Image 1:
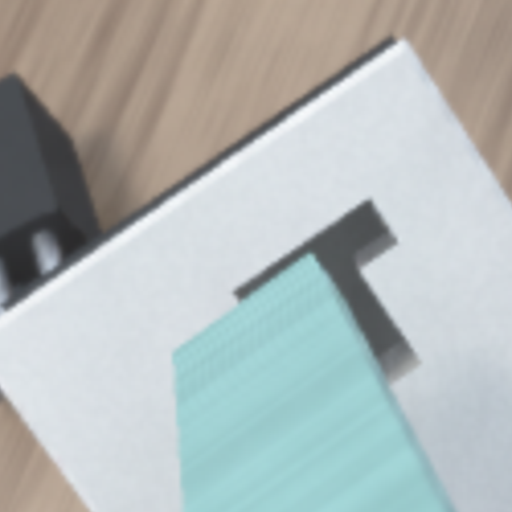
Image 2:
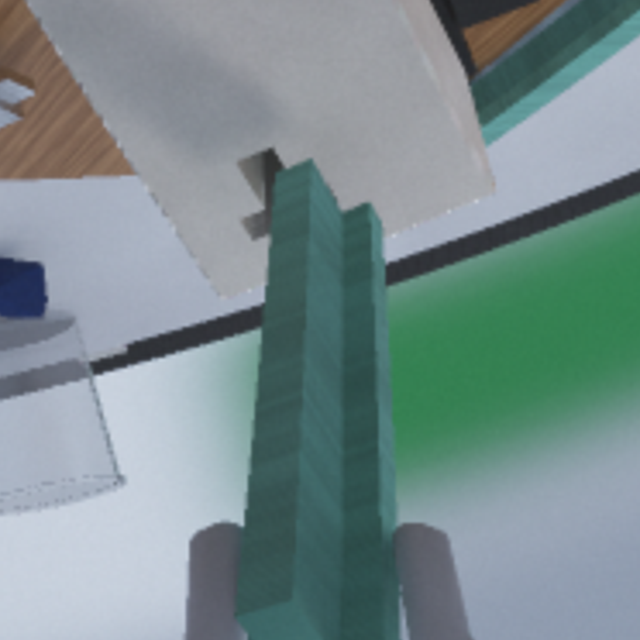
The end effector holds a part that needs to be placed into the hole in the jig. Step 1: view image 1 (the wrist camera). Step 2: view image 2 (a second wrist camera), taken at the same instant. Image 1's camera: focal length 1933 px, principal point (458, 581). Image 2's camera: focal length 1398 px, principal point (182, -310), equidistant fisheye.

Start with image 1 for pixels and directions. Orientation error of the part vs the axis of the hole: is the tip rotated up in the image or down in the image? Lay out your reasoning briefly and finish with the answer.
Tip at (291, 370)
30 mm back along its center line: (320, 457)
If it were straight, that would be at (288, 413)
The difference has a component of 45.2 px down in the image
At about 13.58 px/mm, that's 45.2 / 13.58 = 3.3 mm
Its back end leans asin(3.3 / 30) = 6° that way, so its tip points up in the image
So: up
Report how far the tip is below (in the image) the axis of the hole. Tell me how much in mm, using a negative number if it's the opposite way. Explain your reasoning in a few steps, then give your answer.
Tip at (291, 370), hole at (347, 314)
Gap along the axis ≈ 8.5 mm
Pushed straight in, it lands at (292, 360)
Its miss has a component of 45.7 px down in the image
Scale that way ≈ 10.9 px/mm
Offset = 45.7 / 10.9 = 4.2 mm
So: +4.2
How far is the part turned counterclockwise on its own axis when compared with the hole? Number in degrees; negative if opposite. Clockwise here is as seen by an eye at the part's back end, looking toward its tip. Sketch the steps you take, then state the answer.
Across its tip, its midline runs from (223, 418) to (360, 321)
Matched to the hole, that would run from (222, 417) to (361, 322)
So it's rolled about 1° counterclockwise
So: +1
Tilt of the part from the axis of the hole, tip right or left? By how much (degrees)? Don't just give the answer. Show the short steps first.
Tip at (291, 370)
30 mm back along its center line: (320, 457)
If it were straight, that would be at (288, 413)
The difference has a component of 31.2 px right
At about 13.71 px/mm, that's 31.2 / 13.71 = 2.3 mm
Its back end leans asin(2.3 / 30) = 4° that way, so its tip points left
So: 4° left
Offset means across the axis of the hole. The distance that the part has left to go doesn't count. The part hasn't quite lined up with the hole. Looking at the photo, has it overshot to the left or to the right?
It has overshot to the left.
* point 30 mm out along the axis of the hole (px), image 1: (356, 344)
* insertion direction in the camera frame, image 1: [-0.08, -0.21, 0.97]
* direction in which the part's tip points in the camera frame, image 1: [-0.15, -0.32, 0.94]
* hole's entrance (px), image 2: (275, 190)
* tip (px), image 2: (315, 204)
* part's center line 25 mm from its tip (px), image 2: (313, 297)
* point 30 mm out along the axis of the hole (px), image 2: (279, 317)
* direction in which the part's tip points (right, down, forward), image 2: [0.10, -0.16, 0.98]
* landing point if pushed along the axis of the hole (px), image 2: (313, 171)
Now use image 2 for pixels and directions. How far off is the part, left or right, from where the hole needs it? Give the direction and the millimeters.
5.9 mm right
